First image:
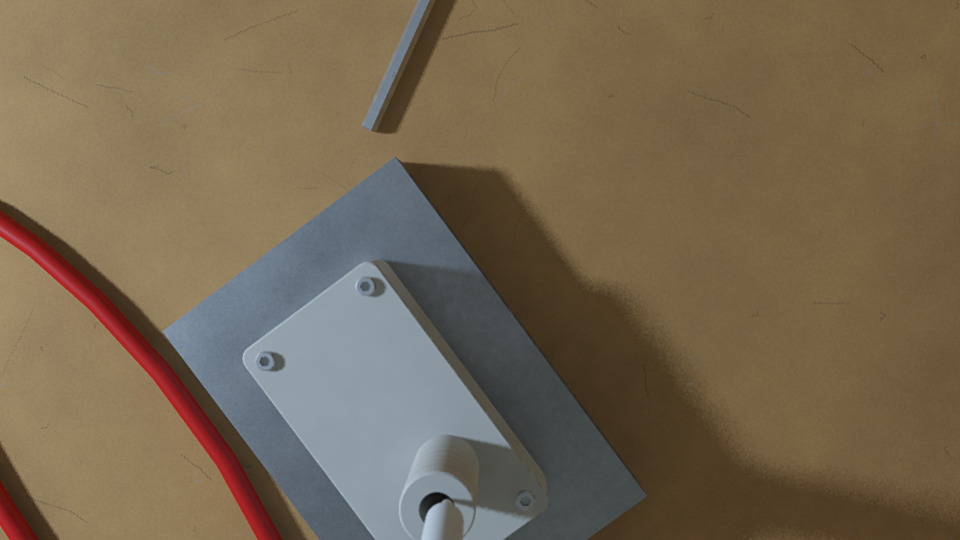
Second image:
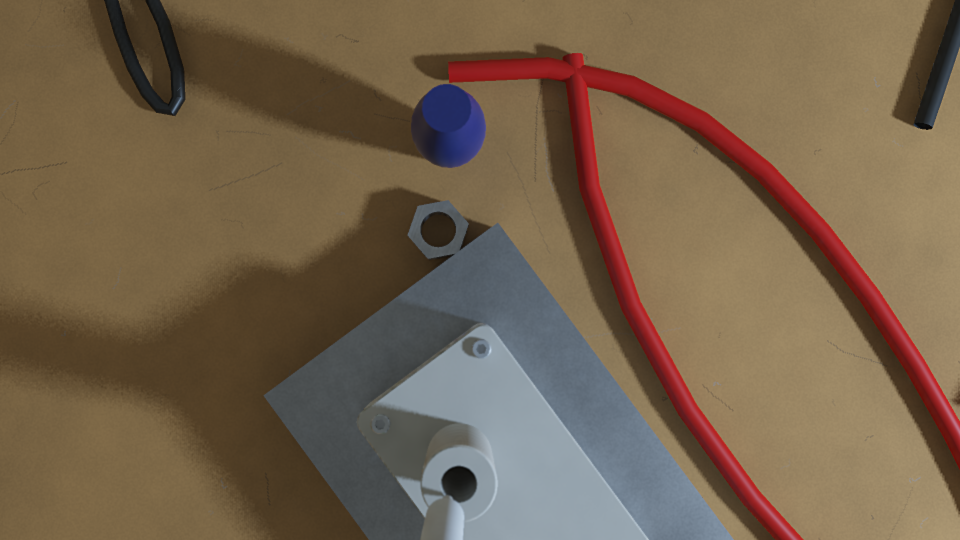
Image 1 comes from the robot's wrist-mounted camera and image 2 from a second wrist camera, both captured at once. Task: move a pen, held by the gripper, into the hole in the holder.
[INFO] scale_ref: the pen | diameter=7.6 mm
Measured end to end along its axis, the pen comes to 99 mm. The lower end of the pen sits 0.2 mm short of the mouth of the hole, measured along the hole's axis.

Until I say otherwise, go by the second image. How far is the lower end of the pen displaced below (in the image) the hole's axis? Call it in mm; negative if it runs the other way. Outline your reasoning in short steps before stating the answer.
Leading end at [447, 495], hole at [458, 484]
Gap along the axis ≈ 0.2 mm
Pushed straight in, it lands at [447, 495]
Its miss has a component of 11.1 px toward the bottom of the picture
Scale that way ≈ 4.61 px/mm
Offset = 11.1 / 4.61 = 2.4 mm
=> 2.4
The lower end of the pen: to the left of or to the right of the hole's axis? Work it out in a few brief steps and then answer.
Leading end at [447, 495], hole at [458, 484]
Gap along the axis ≈ 0.2 mm
Pushed straight in, it lands at [447, 495]
Its miss has a component of 10.9 px to the left
Scale that way ≈ 4.57 px/mm
Offset = 10.9 / 4.57 = 2.4 mm
=> left
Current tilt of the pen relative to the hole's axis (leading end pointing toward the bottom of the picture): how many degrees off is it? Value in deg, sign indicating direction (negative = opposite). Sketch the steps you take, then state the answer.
Leading end at [447, 495]
20 mm back along its center line: [443, 523]
If it were straight, that would be at [446, 519]
The difference has a component of 4.4 px toward the bottom of the picture
At about 5.19 px/mm, that's 4.4 / 5.19 = 0.8 mm
Its tail end leans asin(0.8 / 20) = 2° that way, so its leading end points toward the top of the picture
=> -2
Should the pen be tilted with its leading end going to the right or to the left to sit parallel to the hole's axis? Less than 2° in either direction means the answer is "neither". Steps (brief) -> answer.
Leading end at [447, 495]
20 mm back along its center line: [443, 523]
If it were straight, that would be at [446, 519]
The difference has a component of 2.0 px to the left
At about 5.14 px/mm, that's 2.0 / 5.14 = 0.4 mm
Its tail end leans asin(0.4 / 20) = 1° that way, so its leading end points to the right
=> neither
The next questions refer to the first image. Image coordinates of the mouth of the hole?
[437, 510]
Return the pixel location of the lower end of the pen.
[447, 499]
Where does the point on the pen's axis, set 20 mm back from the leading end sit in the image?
[443, 527]
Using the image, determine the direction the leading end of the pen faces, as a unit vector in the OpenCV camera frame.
[0.00, 0.00, 1.00]
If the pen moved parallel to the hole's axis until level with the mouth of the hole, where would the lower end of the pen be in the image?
[447, 499]
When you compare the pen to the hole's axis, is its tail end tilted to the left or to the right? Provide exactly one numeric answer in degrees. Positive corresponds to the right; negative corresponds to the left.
1
